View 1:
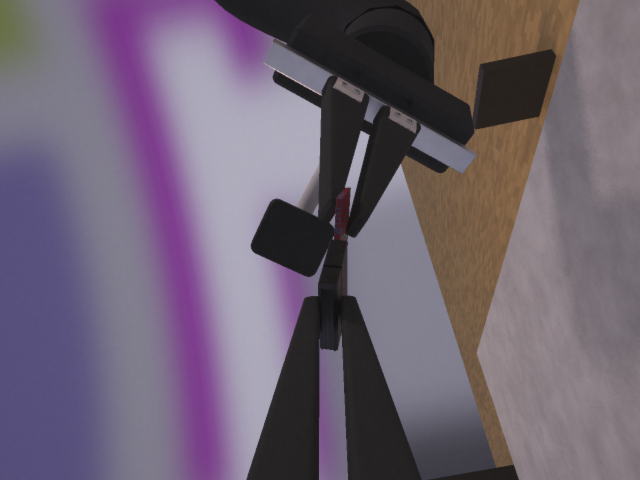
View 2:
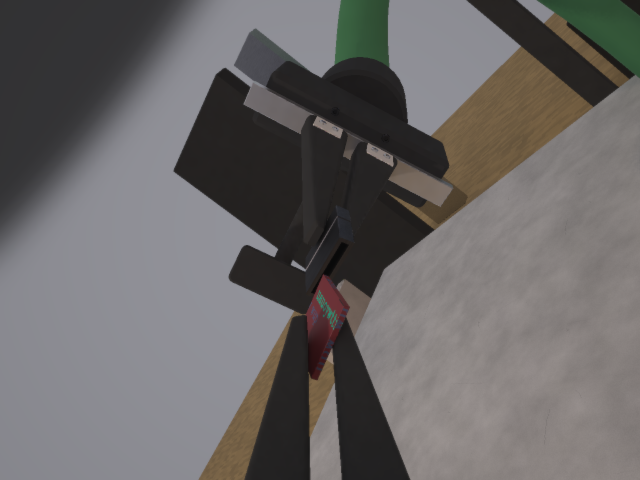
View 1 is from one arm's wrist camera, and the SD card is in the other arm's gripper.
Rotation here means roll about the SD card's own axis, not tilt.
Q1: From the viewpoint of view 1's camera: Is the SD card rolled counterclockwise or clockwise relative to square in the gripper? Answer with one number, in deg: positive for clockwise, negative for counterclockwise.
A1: -25.9
